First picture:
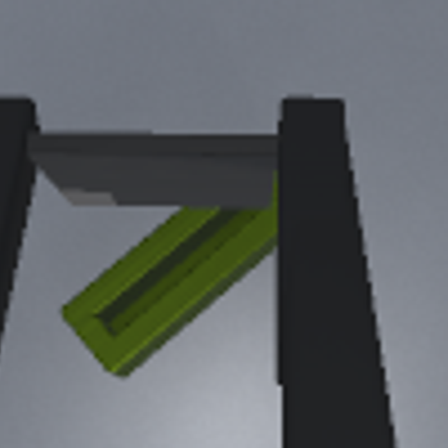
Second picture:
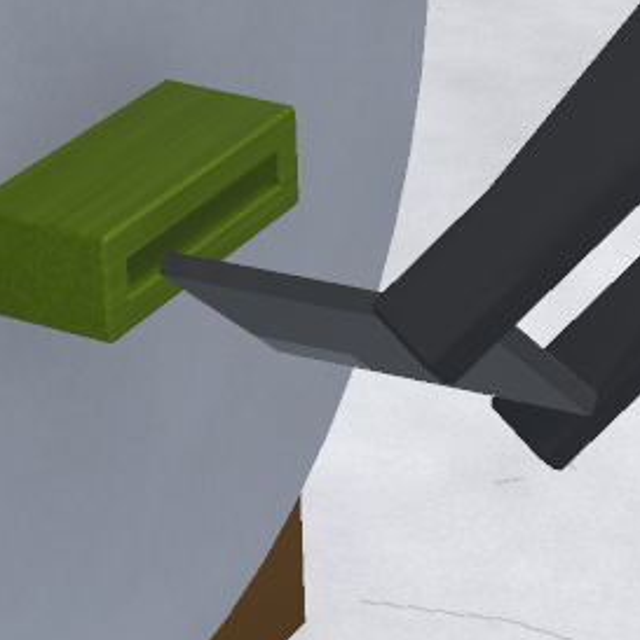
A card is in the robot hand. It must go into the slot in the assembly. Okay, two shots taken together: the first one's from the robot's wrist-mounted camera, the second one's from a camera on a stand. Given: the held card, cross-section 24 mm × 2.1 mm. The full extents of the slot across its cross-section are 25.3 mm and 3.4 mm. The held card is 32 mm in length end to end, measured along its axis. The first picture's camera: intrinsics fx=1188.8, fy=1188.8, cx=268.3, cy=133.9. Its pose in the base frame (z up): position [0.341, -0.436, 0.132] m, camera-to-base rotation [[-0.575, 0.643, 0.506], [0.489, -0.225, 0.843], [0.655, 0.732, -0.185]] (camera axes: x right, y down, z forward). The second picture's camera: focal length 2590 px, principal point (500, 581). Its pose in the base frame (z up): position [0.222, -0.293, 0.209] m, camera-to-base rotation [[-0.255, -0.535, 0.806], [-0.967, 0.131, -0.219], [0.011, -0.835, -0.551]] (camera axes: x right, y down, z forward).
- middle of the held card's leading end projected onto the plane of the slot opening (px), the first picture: (172, 203)
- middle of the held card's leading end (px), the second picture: (223, 303)
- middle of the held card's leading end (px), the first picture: (171, 198)
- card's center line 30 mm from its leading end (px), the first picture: (154, 147)
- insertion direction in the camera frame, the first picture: [-0.01, 0.25, 0.97]

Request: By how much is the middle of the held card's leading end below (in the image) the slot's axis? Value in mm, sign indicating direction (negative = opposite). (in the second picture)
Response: +7

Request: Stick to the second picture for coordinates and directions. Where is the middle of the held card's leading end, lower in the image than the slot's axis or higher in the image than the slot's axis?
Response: lower
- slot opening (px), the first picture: (185, 256)
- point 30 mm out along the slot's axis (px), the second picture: (513, 292)
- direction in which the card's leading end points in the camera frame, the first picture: [-0.03, 0.22, 0.98]
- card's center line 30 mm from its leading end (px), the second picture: (530, 364)
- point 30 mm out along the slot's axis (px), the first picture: (166, 209)
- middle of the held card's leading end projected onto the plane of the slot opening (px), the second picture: (194, 295)

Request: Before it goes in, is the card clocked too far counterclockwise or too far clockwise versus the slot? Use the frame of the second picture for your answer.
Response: clockwise

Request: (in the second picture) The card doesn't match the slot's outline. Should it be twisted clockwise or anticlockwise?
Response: anticlockwise
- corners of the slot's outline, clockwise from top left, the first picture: (95, 313), (254, 179), (272, 200), (113, 335)
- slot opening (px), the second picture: (208, 220)

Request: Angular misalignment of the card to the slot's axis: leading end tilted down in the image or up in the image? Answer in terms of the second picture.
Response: down

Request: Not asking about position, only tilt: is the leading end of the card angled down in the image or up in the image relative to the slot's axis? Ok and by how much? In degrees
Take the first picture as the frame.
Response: up, 2.1°

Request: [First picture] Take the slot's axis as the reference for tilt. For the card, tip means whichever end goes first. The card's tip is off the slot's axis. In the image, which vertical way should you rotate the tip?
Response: Down
